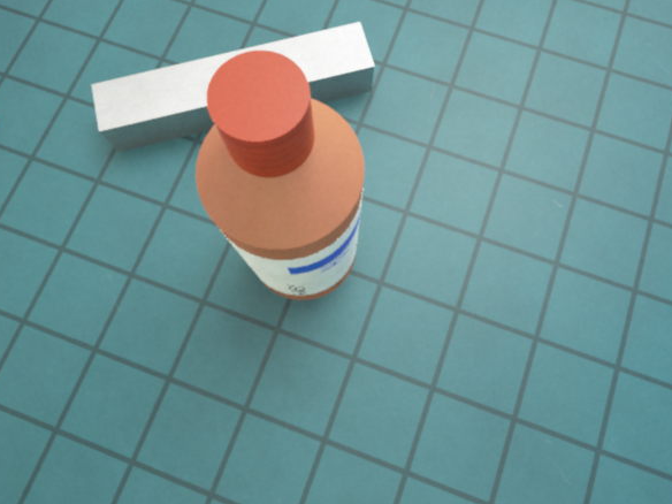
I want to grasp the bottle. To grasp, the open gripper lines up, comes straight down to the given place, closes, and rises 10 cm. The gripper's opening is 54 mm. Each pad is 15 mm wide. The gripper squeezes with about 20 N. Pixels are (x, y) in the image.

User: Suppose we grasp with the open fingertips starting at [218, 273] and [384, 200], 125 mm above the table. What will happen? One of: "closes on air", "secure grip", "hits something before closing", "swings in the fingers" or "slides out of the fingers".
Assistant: closes on air
